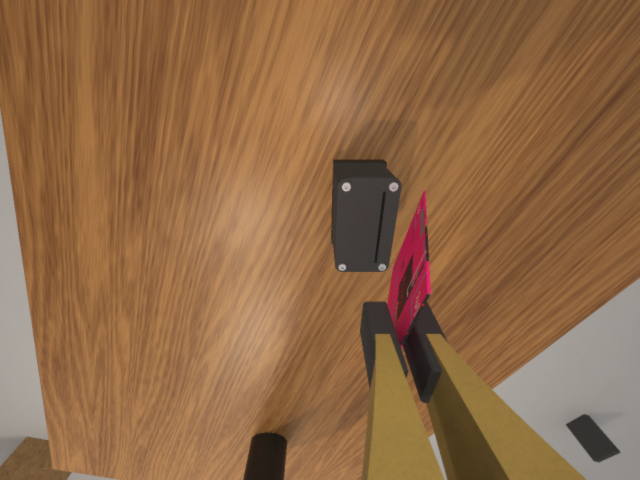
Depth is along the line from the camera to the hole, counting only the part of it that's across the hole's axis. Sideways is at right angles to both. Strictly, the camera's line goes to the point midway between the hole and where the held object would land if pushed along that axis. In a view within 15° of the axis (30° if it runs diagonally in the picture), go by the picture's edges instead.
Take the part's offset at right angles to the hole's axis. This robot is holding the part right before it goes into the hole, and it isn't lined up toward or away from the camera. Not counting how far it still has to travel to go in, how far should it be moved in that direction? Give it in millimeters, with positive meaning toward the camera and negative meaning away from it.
-2 mm

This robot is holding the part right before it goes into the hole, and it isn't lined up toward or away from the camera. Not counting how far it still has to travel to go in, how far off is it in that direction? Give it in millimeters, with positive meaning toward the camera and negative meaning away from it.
+2 mm

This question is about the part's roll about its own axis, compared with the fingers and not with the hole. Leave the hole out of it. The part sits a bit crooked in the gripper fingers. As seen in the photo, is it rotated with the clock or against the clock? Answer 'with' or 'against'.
with

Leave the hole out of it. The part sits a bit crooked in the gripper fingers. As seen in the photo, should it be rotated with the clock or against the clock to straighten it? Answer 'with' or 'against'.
against

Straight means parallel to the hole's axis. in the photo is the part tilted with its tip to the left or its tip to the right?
right

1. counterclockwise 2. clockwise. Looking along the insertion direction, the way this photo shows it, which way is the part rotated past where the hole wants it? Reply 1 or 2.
2

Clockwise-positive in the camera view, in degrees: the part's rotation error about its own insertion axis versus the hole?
9.3°

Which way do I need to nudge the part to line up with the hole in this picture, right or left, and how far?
Left, 14 mm

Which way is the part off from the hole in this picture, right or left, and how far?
Right, 14 mm

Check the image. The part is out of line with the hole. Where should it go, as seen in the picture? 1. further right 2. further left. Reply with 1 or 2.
2
